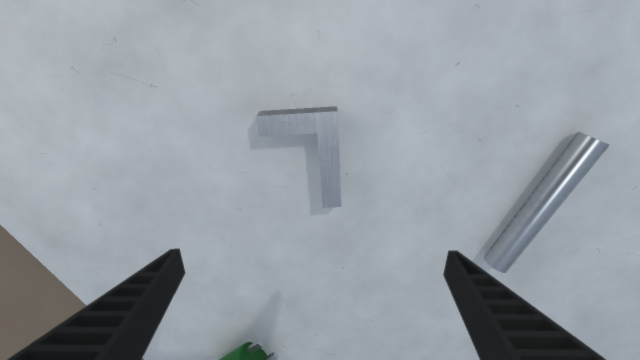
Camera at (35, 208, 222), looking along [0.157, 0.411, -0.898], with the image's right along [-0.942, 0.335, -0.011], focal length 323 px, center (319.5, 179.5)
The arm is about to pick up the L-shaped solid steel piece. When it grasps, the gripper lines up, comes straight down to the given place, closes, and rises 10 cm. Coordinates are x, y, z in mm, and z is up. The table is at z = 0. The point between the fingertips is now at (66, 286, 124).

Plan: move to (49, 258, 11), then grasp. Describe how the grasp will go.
It slips out as the fingers close.

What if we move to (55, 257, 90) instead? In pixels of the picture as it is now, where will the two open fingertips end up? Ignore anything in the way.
(201, 154) and (433, 155)

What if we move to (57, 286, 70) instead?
(236, 189) and (428, 190)

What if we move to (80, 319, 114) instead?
(201, 309) and (420, 310)

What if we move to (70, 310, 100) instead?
(220, 267) and (430, 269)
